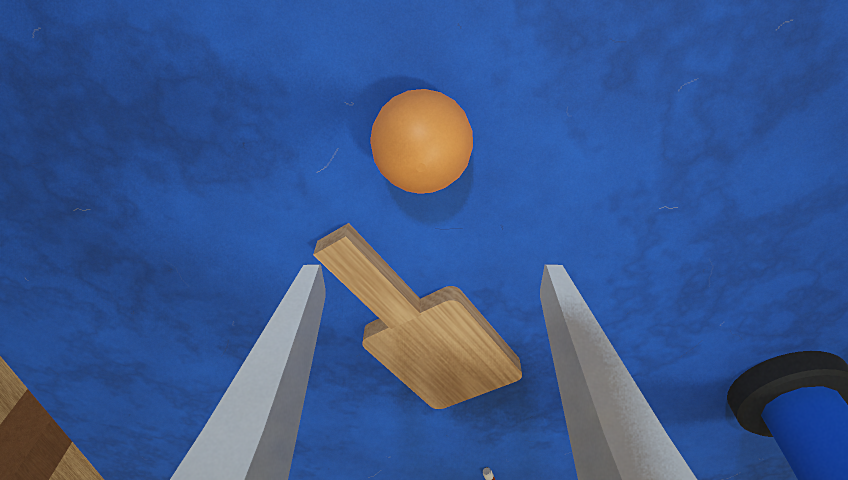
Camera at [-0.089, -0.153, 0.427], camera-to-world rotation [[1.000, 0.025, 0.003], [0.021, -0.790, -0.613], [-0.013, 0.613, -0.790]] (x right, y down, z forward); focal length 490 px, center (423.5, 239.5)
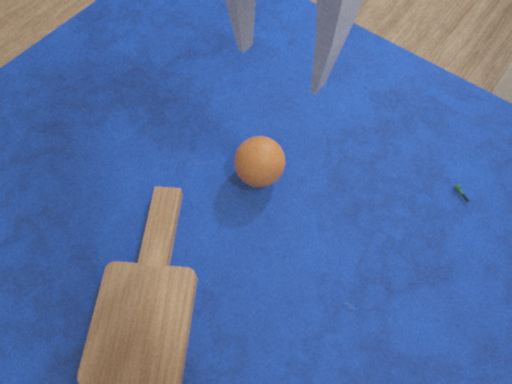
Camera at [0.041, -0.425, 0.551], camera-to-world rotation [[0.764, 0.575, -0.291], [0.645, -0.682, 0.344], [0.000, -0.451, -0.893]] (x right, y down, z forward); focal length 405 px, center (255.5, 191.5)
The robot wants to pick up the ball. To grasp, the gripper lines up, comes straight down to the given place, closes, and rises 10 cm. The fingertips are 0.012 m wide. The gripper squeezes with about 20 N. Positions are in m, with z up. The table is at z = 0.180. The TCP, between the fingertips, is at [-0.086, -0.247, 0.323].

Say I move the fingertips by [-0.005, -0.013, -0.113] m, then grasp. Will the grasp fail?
No

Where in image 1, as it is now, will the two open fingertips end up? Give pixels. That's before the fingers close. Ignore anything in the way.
[357, 139] and [486, 139]

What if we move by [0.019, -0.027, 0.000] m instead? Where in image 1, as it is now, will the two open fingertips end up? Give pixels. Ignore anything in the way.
[393, 341] and [589, 341]
